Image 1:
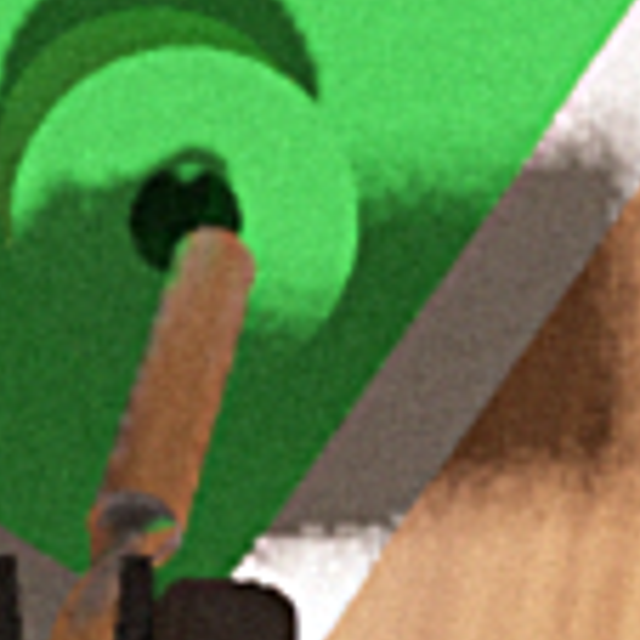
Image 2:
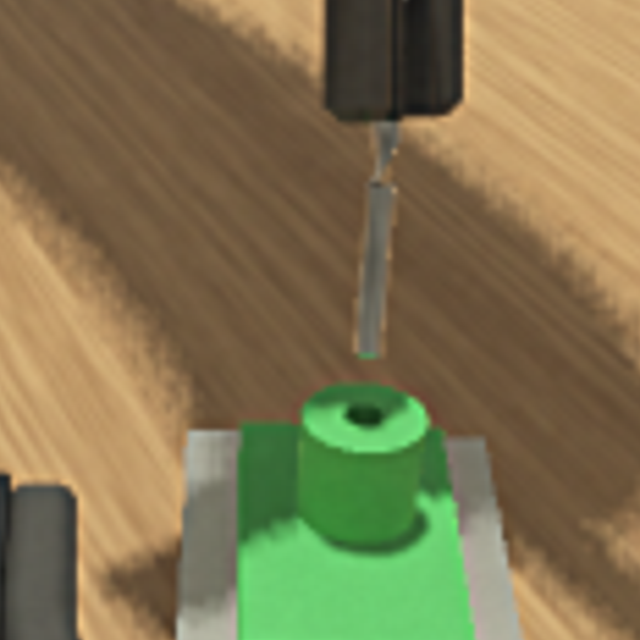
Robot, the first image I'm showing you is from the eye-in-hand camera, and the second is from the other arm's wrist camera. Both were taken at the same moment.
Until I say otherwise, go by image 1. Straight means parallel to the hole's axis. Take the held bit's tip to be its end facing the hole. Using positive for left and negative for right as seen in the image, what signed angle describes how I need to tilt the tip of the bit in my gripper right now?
16°

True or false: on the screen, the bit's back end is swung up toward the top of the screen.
False

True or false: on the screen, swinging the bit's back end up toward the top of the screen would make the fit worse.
False

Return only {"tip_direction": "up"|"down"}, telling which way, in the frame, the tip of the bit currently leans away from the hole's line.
{"tip_direction": "up"}
